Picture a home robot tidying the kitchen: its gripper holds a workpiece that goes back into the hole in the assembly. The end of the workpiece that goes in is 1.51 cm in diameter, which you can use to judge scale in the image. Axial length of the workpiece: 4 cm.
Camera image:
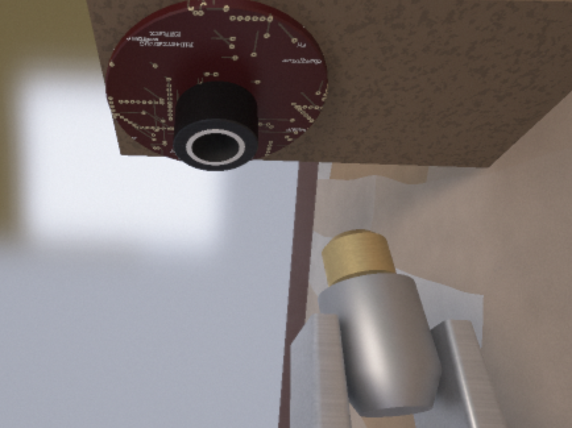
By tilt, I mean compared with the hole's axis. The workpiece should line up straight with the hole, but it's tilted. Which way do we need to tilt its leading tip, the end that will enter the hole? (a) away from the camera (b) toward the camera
b

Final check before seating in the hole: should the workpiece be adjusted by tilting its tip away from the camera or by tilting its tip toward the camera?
It should be adjusted by tilting its tip 4° toward the camera.

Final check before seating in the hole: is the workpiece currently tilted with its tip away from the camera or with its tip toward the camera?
It is tilted with its tip 4° away from the camera.

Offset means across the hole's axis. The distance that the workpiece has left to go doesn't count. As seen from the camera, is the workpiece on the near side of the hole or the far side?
near

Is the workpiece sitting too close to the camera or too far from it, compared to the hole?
Too close

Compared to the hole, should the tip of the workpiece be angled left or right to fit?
Right.

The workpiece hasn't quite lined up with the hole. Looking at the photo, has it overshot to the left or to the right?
It has overshot to the right.
